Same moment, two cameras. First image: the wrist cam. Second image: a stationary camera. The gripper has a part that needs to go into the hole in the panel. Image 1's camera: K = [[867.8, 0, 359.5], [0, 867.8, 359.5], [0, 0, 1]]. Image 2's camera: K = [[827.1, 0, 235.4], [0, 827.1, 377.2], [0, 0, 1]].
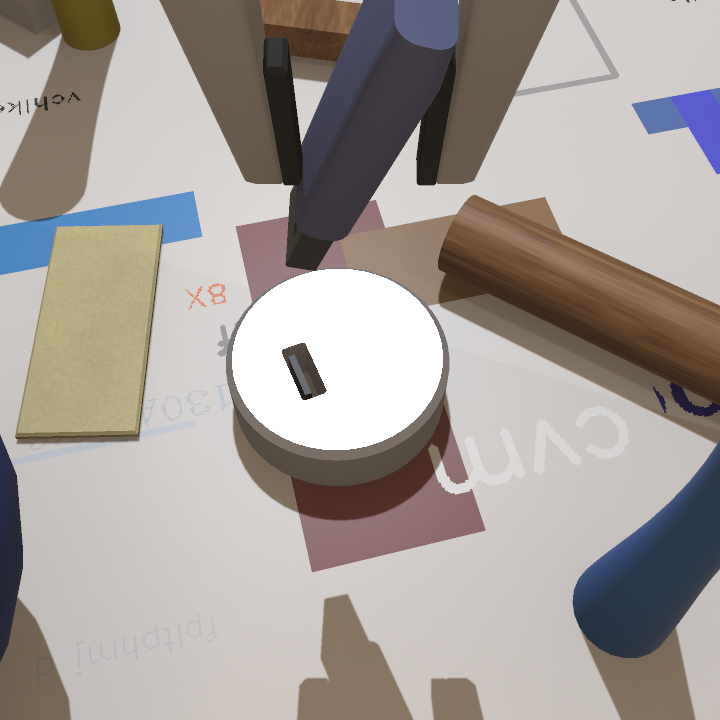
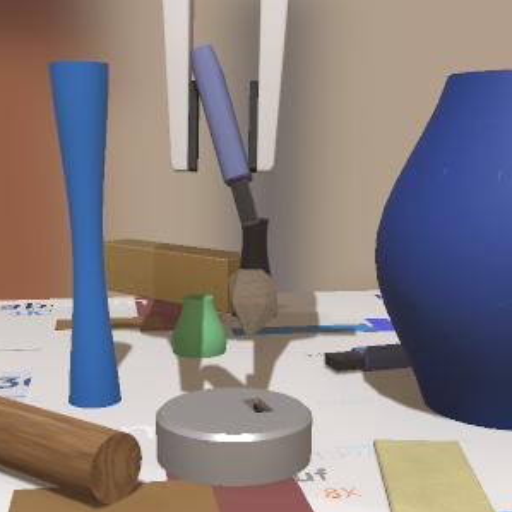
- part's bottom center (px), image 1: (302, 231)
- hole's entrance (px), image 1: (303, 370)
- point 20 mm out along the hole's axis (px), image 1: (297, 315)
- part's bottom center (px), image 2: (250, 222)
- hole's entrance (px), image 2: (257, 405)
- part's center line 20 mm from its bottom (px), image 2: (231, 154)
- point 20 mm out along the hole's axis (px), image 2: (258, 339)
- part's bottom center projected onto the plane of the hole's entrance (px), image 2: (249, 397)
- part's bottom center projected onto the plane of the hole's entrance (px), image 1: (317, 402)
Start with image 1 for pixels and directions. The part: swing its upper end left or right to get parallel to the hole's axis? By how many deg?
16 degrees left
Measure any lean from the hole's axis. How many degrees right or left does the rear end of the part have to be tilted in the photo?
16° left.
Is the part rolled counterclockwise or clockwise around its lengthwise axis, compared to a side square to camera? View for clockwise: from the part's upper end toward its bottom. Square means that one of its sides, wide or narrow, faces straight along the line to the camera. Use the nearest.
counterclockwise
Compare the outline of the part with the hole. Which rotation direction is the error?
Clockwise
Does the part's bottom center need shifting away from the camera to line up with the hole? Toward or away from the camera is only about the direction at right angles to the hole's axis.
yes
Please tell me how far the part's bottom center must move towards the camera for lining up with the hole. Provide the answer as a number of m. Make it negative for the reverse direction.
-0.0073
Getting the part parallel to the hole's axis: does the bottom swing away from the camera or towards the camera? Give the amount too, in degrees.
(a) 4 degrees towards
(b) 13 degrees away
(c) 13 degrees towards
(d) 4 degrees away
c
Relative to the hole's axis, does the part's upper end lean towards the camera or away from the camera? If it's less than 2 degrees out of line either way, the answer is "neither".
towards
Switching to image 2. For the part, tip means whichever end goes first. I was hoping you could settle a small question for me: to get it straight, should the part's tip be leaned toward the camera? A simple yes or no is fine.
No
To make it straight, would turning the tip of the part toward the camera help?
No
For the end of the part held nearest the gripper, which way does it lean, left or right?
left
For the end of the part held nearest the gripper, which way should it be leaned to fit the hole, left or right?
right
